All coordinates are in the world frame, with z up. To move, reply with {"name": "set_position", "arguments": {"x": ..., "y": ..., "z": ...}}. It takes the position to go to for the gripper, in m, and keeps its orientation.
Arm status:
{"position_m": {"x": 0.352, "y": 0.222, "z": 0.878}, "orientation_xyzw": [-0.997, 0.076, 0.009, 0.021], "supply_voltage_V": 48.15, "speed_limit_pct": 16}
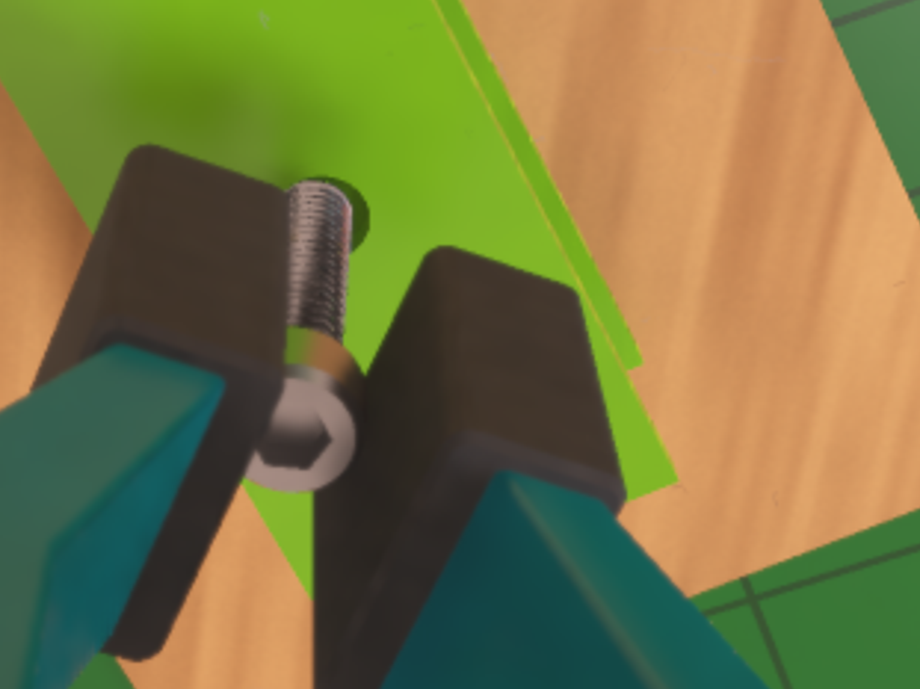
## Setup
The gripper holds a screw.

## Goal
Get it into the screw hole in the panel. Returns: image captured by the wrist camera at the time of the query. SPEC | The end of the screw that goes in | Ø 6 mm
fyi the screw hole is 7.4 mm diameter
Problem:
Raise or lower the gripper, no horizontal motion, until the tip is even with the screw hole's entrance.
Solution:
{"name": "set_position", "arguments": {"x": 0.352, "y": 0.222, "z": 0.878}}
